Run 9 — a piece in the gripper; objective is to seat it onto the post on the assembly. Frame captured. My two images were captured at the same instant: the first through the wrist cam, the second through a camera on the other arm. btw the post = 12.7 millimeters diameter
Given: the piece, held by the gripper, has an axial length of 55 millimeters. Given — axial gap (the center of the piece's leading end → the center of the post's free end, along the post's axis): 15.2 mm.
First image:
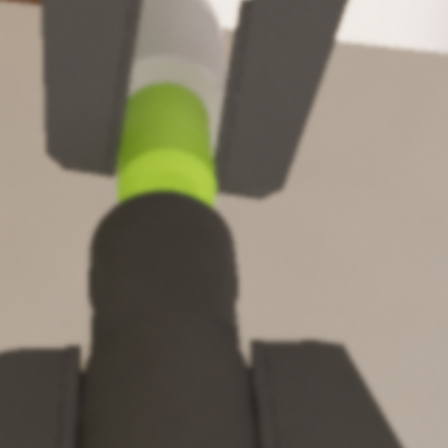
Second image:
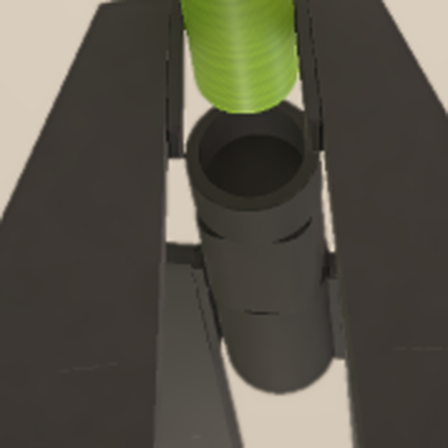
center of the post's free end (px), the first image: [166, 201]
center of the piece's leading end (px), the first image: [162, 253]
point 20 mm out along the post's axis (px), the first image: [168, 274]
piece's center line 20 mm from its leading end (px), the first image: [164, 340]
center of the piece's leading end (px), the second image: [251, 149]
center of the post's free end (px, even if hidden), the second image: [247, 78]
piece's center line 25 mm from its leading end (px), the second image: [266, 244]
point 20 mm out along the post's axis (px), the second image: [259, 168]
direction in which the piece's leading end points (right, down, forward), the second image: [-0.07, -0.68, -0.73]
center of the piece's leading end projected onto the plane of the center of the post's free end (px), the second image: [242, 80]
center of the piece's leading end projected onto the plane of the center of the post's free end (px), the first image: [161, 199]
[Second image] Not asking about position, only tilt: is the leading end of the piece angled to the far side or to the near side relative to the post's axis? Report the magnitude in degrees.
1° to the near side
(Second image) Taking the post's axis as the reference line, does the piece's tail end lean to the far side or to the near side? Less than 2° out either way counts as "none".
none
